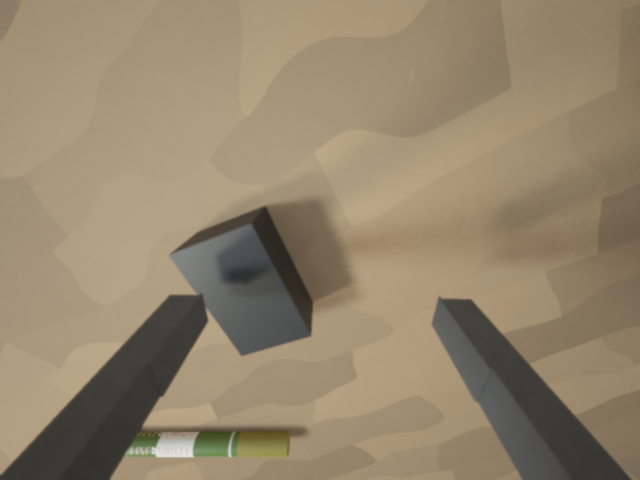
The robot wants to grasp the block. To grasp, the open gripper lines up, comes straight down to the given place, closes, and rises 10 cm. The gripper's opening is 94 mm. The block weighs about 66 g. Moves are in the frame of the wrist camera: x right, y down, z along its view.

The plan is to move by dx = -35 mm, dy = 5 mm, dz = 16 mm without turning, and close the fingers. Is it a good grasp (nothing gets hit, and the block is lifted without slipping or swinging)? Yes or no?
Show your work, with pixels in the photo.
Open fingertips: (148, 308) and (345, 311)
Their height above the table: 29 mm
Way in: clear.
Between the pads: nothing. They close 2 mm short of it.
Answer: No
